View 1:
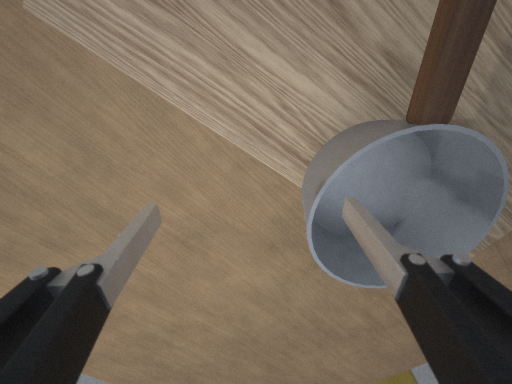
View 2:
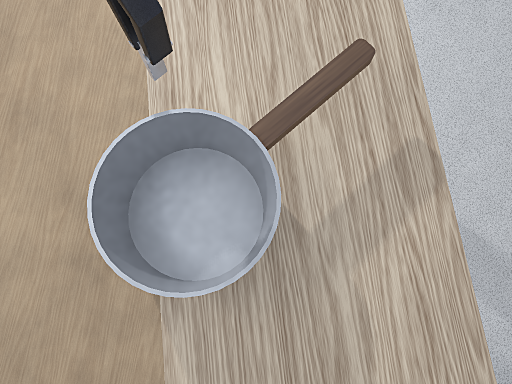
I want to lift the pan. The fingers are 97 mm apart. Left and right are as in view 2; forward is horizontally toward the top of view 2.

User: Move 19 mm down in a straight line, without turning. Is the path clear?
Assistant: Yes
